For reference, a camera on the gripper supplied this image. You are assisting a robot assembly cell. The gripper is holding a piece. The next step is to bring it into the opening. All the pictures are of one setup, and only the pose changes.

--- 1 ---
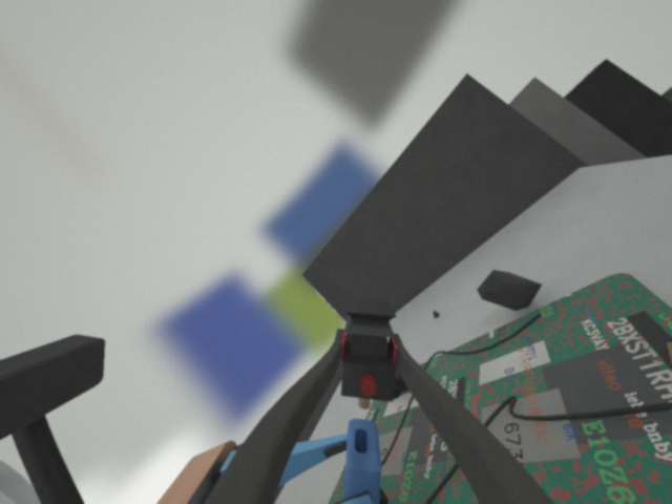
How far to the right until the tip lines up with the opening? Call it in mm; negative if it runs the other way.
0.0

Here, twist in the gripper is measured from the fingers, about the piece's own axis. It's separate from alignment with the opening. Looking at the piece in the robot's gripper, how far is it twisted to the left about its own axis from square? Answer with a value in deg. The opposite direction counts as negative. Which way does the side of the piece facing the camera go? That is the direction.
0

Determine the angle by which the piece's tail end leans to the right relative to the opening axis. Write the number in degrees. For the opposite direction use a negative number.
0
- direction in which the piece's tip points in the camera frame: [-0.06, 1.00, 0.03]

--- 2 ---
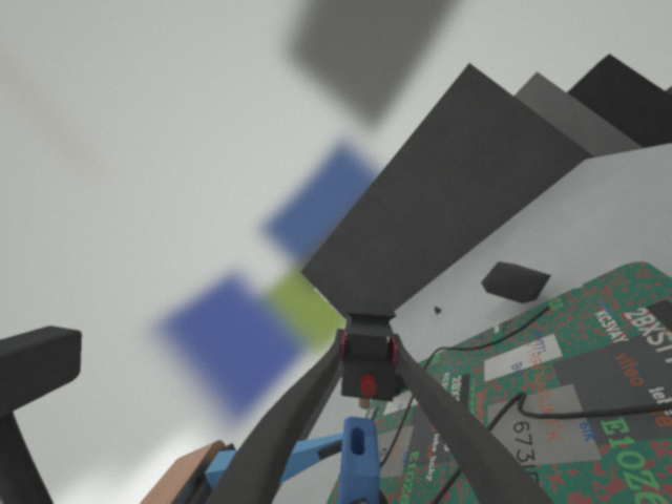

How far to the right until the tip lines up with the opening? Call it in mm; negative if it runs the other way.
-1.6

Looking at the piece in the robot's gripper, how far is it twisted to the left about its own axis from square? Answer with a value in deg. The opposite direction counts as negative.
0

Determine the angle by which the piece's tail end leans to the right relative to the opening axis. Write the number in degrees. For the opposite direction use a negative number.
0
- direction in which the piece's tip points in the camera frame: [-0.06, 1.00, 0.04]

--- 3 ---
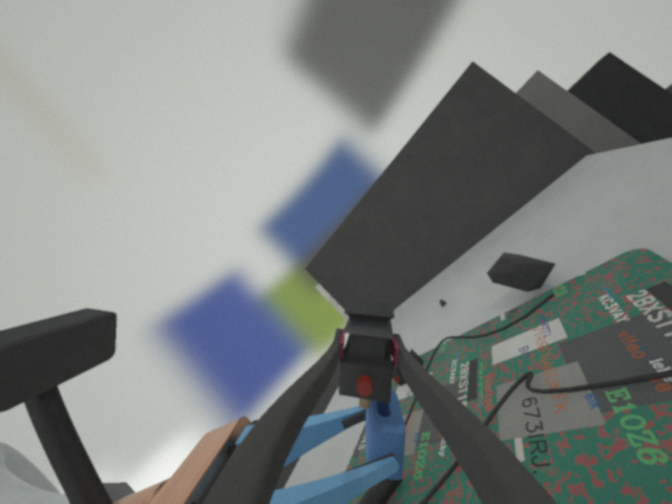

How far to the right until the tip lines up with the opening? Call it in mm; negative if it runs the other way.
10.0

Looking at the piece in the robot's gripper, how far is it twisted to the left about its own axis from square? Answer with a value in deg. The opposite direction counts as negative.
5

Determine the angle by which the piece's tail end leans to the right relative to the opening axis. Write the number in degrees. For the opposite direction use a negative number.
0
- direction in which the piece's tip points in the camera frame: [-0.05, 1.00, 0.05]

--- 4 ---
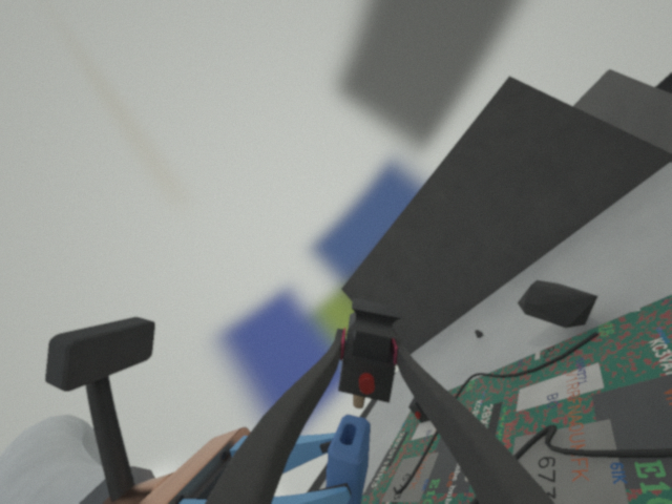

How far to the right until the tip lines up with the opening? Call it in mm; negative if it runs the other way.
-4.0

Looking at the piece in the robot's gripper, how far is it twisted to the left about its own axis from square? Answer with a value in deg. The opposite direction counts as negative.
0

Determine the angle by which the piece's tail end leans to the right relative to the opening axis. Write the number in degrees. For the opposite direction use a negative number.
6
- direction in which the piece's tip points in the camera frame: [-0.17, 0.99, 0.01]

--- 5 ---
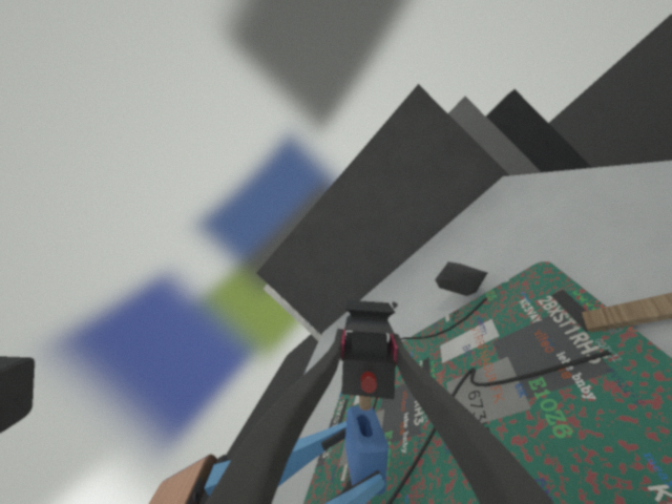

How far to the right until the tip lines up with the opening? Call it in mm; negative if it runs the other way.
0.8

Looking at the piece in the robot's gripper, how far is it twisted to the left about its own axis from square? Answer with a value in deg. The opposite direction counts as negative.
0

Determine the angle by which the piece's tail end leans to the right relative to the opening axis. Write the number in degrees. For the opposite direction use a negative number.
-1
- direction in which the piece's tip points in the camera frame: [-0.05, 1.00, -0.04]
